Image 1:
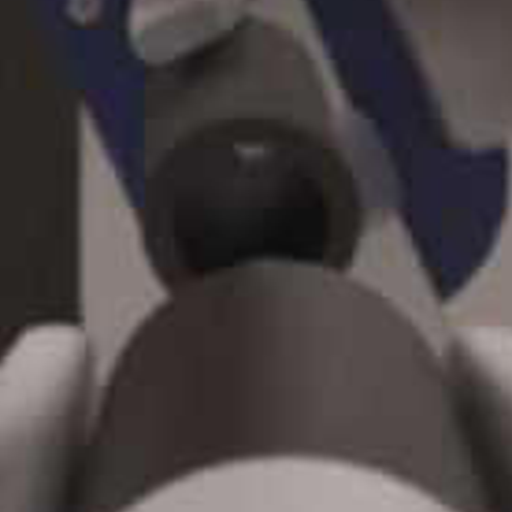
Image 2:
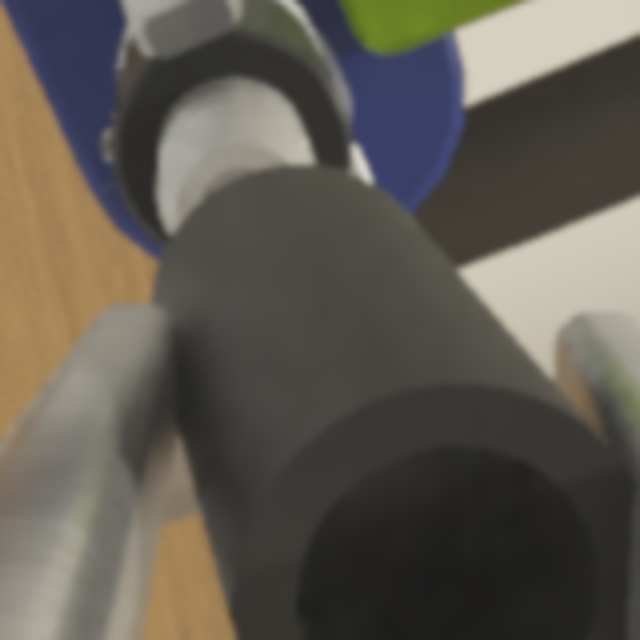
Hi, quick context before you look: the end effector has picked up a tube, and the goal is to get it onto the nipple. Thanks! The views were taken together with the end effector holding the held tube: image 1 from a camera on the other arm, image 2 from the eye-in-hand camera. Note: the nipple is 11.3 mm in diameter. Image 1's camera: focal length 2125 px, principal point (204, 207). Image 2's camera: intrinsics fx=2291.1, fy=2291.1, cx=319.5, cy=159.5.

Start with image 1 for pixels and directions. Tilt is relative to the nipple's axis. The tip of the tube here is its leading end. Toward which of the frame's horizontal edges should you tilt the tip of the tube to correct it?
Toward the top edge
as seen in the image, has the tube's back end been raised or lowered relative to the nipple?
it's been raised.
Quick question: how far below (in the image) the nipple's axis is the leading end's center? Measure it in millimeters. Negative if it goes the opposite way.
-1.9
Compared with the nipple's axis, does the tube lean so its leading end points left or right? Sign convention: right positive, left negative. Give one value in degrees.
+2
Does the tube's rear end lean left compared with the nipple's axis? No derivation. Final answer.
yes
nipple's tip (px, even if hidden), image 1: (271, 331)
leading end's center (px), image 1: (250, 223)
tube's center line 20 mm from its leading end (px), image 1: (242, 160)
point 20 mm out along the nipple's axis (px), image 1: (268, 262)
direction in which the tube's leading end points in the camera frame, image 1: [0.01, 0.26, -0.97]
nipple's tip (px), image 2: (242, 208)
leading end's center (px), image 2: (295, 305)
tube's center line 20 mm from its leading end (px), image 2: (350, 407)
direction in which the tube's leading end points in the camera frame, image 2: [-0.14, -0.18, 0.97]
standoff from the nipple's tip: 25.1 mm
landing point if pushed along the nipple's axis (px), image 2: (274, 214)
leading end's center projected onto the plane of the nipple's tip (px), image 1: (251, 302)
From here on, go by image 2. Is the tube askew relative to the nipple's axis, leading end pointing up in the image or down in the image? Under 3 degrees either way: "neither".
neither
